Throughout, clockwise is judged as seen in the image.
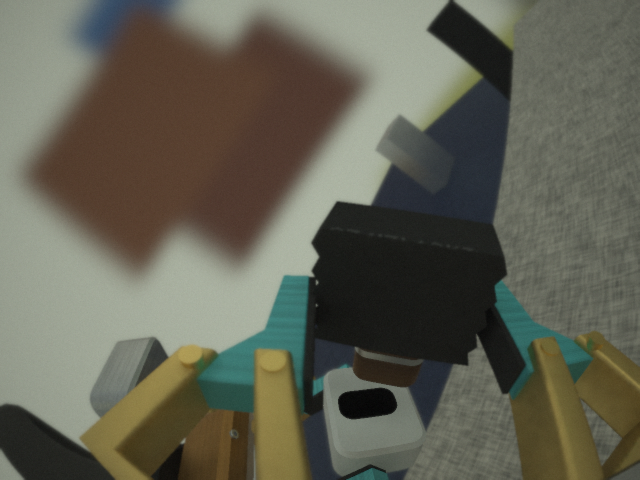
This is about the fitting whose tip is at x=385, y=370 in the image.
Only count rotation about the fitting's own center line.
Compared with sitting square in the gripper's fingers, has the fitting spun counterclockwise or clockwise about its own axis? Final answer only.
clockwise
